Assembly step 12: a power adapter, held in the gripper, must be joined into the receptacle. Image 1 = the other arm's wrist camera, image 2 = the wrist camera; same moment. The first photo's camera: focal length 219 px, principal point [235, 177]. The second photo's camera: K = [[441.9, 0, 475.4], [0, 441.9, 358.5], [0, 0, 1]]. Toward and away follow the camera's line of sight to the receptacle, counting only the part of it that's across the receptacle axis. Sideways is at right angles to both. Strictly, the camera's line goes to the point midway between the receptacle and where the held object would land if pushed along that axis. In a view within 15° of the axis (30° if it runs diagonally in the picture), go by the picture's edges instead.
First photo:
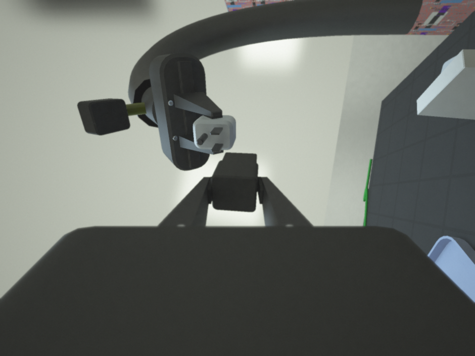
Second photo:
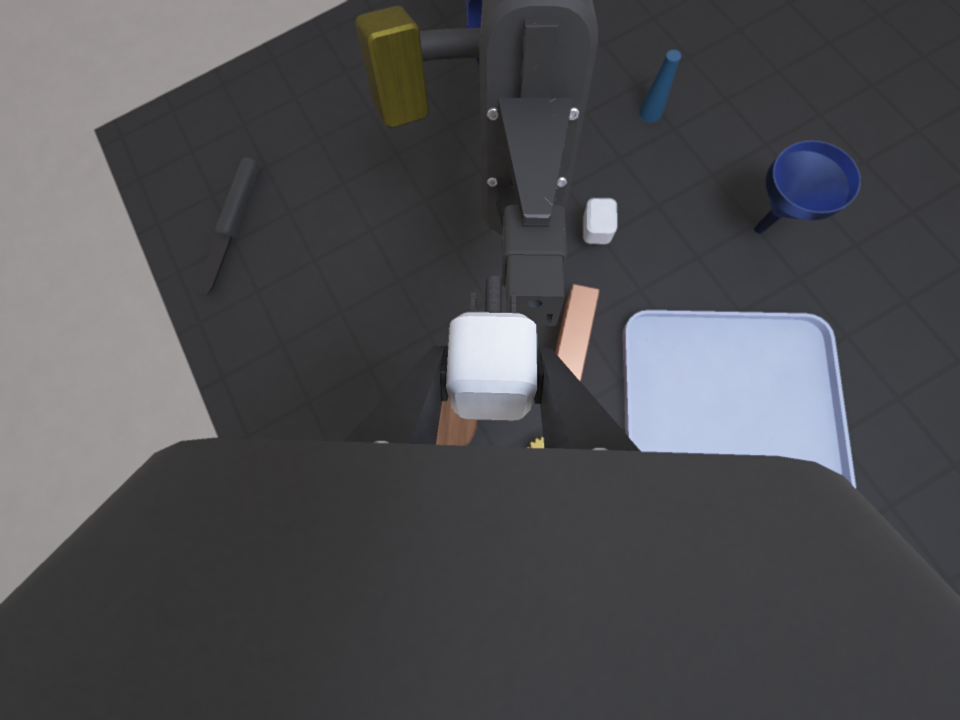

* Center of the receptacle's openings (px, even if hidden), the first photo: [240, 166]
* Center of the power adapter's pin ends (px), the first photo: [207, 142]
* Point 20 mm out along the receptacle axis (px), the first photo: [243, 155]
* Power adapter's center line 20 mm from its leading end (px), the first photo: [213, 134]
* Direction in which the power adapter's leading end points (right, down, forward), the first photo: [-0.12, 0.46, -0.88]
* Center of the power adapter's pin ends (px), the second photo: [493, 288]
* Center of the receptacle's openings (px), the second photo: [533, 311]
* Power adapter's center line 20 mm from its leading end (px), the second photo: [492, 347]
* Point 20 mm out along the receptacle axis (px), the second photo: [533, 362]
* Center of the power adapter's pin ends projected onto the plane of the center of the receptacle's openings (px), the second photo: [494, 274]
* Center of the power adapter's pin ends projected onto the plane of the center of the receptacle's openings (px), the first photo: [206, 145]
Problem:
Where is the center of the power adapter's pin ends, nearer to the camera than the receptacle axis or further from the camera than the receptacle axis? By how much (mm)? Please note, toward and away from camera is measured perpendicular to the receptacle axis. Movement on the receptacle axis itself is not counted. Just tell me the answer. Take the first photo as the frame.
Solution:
Nearer, 3.3 mm
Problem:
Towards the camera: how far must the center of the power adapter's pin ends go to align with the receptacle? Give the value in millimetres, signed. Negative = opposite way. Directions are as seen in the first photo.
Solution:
-3.3
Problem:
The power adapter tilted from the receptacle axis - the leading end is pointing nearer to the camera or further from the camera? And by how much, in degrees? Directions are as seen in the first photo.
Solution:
0.0°
